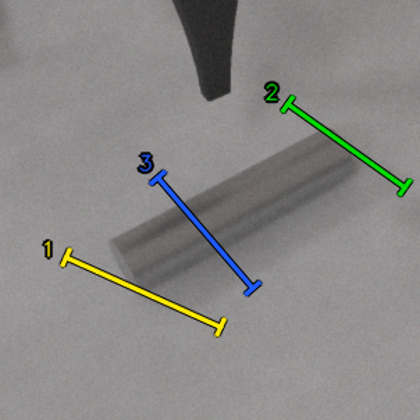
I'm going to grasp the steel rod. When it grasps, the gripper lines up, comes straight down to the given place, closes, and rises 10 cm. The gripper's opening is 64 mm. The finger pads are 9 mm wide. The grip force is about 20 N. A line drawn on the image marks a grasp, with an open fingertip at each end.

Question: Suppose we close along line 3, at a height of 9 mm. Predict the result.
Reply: It's held firmly, and lifts cleanly.
